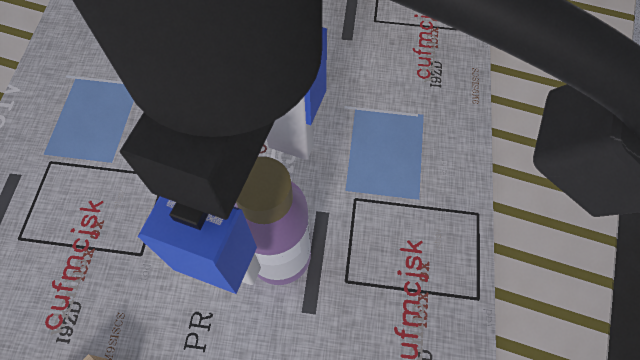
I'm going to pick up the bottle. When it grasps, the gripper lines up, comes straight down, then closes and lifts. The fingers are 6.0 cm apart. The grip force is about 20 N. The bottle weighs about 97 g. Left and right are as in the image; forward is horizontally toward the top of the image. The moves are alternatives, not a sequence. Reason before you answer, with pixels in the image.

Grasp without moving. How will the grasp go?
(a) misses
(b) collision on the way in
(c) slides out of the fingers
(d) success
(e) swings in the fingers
Open fingertips: (240, 258) and (287, 155)
Their height above the table: 9.4 cm
Way in: clear.
The fingers overlap it by 2.2 cm from their tips.
Width at the pads: 2.8 cm
Once gripped, the pads press on it about 15° from head-on.
Weight: about 97 g
Center of mass: (273, 229), 0.0 cm horizontally from the middle of where it's gripped
The pads can hold that.
Answer: d

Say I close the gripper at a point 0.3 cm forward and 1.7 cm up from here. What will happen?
Open fingertips: (234, 241) and (284, 133)
Their height above the table: 11.1 cm
Way in: clear.
The fingers overlap it by 0.5 cm from their tips.
Width at the pads: 2.7 cm
Once gripped, the pads press on it head-on.
Weight: about 97 g
Center of mass: (273, 229), 0.1 cm horizontally from the middle of where it's gripped
The pads can hold that.
Answer: It's held firmly, and lifts cleanly.
